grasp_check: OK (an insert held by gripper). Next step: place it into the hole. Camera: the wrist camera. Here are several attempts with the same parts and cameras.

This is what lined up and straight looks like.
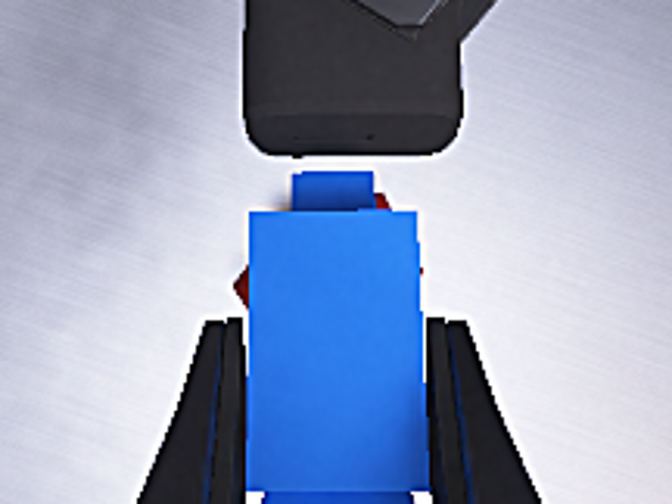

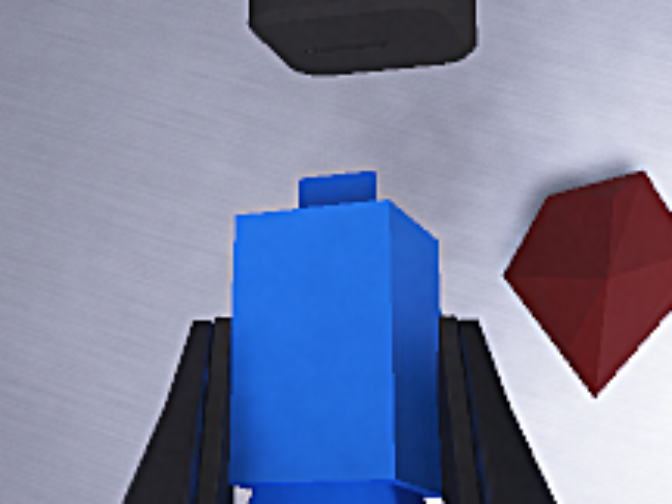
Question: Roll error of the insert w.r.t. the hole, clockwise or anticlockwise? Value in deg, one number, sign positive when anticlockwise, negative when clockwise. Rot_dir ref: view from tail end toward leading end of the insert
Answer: 4
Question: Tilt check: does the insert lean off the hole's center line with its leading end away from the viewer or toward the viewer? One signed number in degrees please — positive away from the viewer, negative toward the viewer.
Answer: 3
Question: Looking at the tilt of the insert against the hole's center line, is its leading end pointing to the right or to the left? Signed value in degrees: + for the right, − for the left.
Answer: 0
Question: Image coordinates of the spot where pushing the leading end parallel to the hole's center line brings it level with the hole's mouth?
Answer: (337, 52)
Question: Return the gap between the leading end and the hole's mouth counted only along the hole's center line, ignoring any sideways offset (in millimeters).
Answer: 14.5 mm

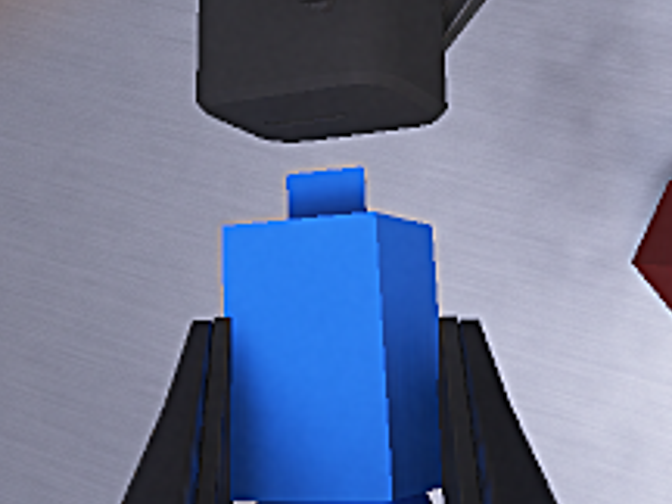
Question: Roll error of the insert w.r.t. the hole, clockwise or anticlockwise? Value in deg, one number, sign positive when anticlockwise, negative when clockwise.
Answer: -2
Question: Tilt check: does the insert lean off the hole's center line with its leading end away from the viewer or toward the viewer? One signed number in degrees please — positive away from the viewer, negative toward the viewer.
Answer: -4
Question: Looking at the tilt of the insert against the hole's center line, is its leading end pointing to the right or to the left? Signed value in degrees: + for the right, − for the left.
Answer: -2
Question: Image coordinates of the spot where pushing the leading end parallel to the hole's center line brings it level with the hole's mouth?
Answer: (326, 123)
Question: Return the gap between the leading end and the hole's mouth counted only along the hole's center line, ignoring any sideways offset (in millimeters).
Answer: 5.3 mm
